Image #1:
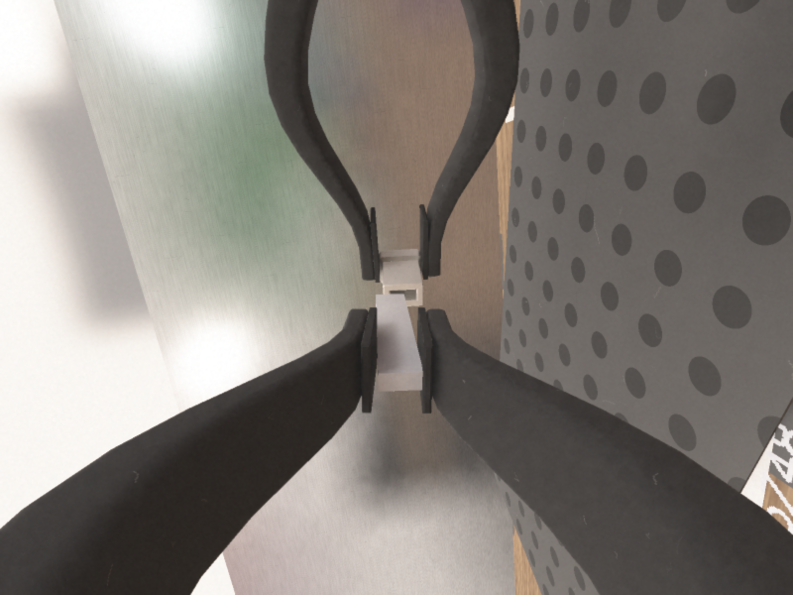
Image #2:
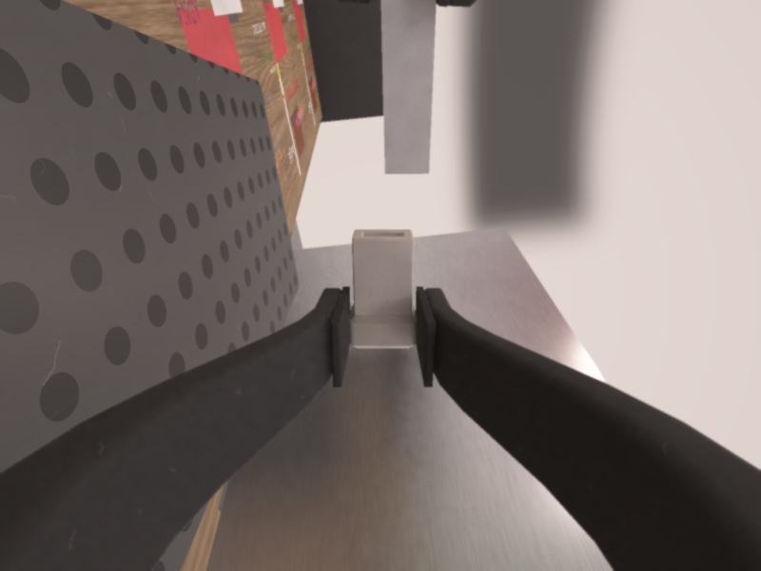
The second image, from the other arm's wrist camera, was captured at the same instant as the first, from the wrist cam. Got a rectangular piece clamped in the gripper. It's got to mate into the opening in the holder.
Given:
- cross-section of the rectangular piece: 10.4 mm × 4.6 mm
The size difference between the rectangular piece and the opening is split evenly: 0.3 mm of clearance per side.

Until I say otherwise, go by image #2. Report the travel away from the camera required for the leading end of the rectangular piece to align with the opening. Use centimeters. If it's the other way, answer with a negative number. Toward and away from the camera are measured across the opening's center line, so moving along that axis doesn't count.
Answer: 0.86

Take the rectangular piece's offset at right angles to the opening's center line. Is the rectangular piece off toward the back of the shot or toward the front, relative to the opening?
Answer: Toward the front

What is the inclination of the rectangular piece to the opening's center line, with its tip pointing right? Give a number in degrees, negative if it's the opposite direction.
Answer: 1

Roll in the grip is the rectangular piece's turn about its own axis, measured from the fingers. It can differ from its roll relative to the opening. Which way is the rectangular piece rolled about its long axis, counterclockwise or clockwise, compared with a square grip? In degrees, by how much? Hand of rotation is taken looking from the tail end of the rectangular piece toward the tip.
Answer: 1° counterclockwise

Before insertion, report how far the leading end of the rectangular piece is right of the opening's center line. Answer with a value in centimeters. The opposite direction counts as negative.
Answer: 0.60

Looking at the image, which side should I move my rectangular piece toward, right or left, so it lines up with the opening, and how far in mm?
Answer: Left, 6.0 mm

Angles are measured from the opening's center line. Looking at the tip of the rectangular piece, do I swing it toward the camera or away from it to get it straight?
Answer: Toward

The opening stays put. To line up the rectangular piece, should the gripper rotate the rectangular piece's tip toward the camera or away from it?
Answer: Rotate the tip 12° toward the camera.
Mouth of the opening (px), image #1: [403, 295]
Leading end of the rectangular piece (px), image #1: [389, 300]
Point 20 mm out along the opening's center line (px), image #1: [406, 322]
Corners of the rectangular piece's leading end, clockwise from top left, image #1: [375, 294], [404, 293], [403, 305], [375, 306]
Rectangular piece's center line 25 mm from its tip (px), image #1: [393, 325]
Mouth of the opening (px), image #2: [382, 233]
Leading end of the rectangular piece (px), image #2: [406, 170]
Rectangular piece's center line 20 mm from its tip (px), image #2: [407, 76]
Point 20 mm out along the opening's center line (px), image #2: [382, 158]
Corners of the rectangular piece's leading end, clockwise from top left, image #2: [385, 167], [428, 167], [429, 173], [384, 174]
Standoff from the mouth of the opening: 1.77 cm
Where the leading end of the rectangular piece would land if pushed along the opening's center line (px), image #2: [405, 242]
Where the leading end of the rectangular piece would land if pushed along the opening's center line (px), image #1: [388, 278]

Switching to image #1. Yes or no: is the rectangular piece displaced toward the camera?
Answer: Yes

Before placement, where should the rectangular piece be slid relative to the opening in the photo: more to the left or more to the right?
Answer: It should be slid more to the right.

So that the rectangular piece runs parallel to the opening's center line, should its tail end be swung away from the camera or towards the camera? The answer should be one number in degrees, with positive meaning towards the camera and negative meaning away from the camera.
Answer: -12
